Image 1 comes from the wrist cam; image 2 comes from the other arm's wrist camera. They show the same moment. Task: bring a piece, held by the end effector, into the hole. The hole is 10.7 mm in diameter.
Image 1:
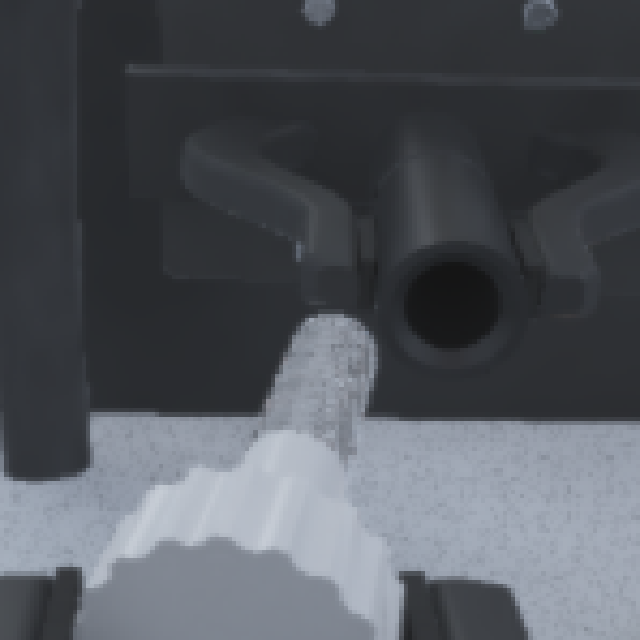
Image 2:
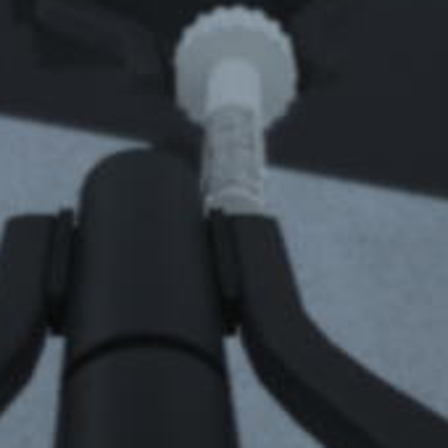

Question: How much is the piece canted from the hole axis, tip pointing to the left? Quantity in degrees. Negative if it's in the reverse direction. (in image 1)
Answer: -7

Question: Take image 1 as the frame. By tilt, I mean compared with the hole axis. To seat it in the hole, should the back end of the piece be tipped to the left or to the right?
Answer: right

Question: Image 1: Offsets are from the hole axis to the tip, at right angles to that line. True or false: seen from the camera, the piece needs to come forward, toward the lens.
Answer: True

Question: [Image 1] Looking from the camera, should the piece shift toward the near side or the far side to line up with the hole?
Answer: Near side
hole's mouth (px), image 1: (453,312)
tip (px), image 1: (333,353)
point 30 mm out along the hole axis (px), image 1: (478,443)
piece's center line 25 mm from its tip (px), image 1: (297,463)
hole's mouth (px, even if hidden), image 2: (140,201)
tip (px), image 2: (232,221)
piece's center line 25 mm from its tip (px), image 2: (233,135)
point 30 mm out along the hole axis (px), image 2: (138,101)
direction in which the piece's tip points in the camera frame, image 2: [-0.13, 0.38, -0.92]
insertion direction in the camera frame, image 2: [0.00, 0.38, -0.92]
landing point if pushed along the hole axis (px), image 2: (234,230)
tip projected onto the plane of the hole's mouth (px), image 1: (333,345)

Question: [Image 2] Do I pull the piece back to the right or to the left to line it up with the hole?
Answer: left
